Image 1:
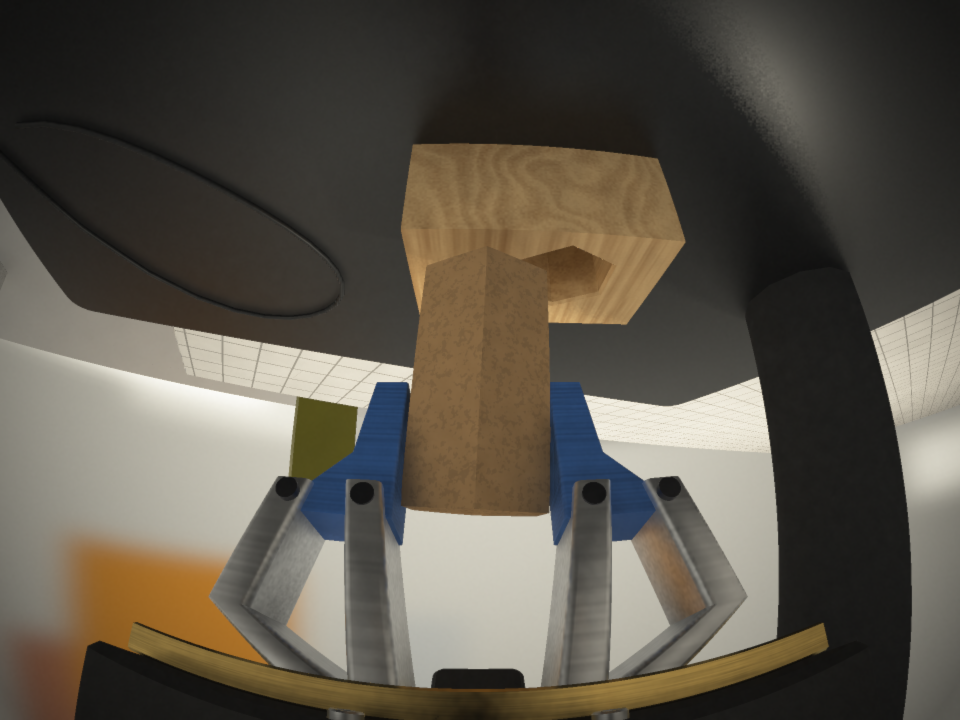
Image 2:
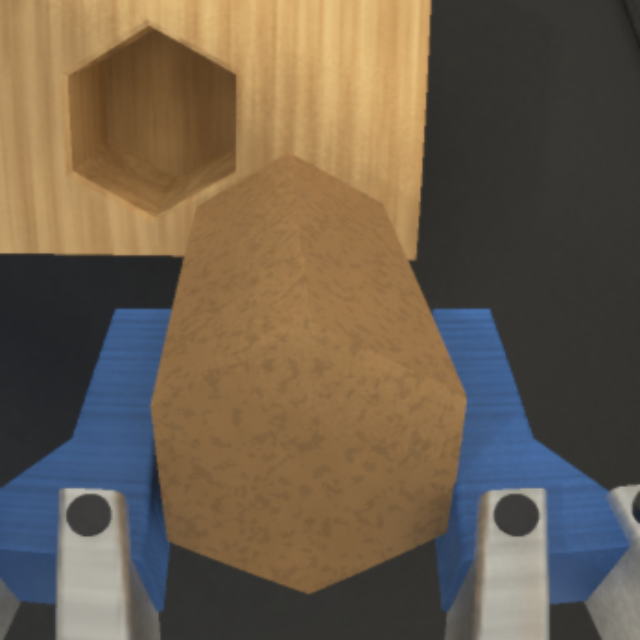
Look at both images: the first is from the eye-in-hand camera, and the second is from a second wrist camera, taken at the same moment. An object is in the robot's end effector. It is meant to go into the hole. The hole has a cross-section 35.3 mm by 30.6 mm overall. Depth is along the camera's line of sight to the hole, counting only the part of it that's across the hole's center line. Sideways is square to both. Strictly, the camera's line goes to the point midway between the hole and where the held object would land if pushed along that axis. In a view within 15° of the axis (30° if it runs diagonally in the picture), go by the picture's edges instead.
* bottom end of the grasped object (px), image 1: [485, 286]
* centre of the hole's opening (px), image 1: [561, 279]
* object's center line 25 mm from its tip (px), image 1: [481, 373]
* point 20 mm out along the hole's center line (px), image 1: [566, 334]
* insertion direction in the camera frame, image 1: [0.00, -0.93, 0.37]
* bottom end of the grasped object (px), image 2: [290, 254]
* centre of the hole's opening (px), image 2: [150, 124]
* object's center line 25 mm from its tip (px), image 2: [296, 324]
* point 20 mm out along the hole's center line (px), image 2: [126, 148]
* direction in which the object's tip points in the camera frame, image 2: [-0.05, -0.39, 0.92]
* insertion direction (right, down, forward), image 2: [0.00, -0.35, 0.94]
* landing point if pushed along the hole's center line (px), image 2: [291, 226]
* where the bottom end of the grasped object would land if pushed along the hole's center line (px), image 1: [485, 242]

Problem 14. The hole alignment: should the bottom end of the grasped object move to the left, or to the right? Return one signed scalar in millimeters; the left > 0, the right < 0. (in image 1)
-22

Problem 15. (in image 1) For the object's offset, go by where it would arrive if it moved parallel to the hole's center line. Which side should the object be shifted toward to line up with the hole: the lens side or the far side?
the far side

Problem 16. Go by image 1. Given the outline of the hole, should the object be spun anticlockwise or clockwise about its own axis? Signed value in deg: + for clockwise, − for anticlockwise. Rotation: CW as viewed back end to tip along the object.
1

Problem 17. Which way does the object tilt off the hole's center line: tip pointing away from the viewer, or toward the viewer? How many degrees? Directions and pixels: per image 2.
1° toward

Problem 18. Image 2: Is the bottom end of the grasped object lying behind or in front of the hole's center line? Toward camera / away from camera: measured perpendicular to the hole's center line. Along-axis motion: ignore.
behind

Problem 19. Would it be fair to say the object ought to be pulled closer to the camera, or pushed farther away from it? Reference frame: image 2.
pulled
